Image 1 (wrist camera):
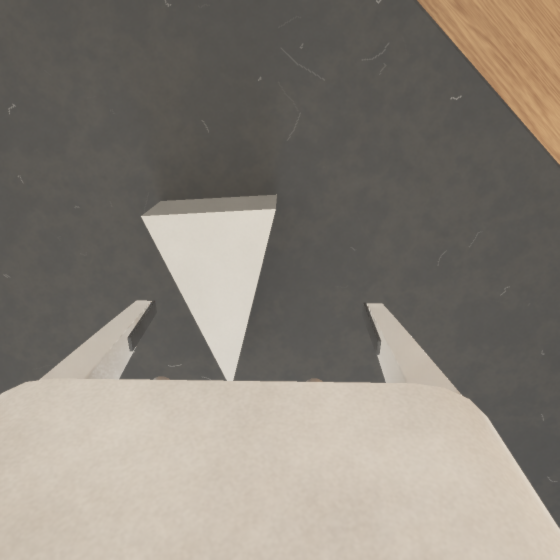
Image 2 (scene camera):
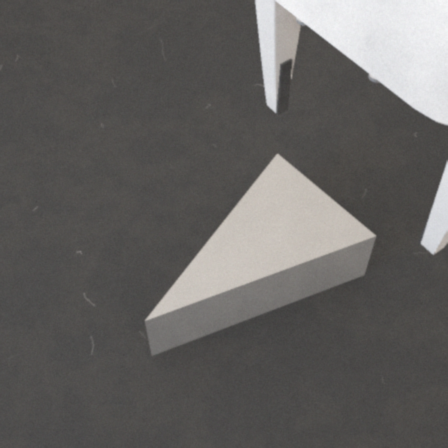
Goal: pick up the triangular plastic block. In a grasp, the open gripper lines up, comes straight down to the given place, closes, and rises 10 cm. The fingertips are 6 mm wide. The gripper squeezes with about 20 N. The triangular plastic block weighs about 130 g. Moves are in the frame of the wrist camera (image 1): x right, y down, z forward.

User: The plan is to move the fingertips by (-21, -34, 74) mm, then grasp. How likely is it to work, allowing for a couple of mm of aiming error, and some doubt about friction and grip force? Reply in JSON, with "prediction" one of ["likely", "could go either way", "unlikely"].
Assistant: {"prediction": "likely"}

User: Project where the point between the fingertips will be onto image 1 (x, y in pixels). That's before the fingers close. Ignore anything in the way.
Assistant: (229, 240)

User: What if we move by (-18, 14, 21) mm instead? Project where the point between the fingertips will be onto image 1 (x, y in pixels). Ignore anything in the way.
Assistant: (221, 335)

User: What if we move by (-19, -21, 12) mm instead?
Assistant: (217, 258)

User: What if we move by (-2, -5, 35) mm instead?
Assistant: (259, 291)

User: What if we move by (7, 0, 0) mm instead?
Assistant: (276, 307)

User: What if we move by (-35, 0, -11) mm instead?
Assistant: (165, 309)

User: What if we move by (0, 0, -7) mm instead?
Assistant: (258, 308)

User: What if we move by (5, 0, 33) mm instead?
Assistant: (272, 302)
